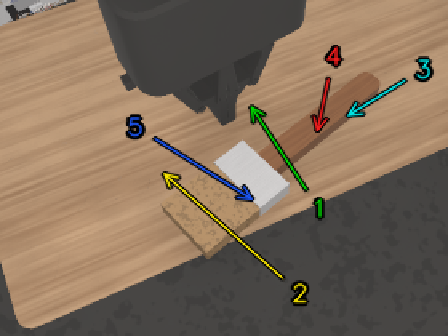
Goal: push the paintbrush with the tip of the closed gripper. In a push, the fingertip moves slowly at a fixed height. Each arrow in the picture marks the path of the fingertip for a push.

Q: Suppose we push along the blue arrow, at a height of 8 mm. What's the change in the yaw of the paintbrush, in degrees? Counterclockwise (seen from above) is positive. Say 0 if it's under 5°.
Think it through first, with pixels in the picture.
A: The push goes from (154, 138) to (251, 198).
In the picture, it goes mostly right.
The center of mass is at (266, 166).
The push's line passes below the center of mass.
Pushing right, below the center of mass, turns it counterclockwise.
Answer: 23
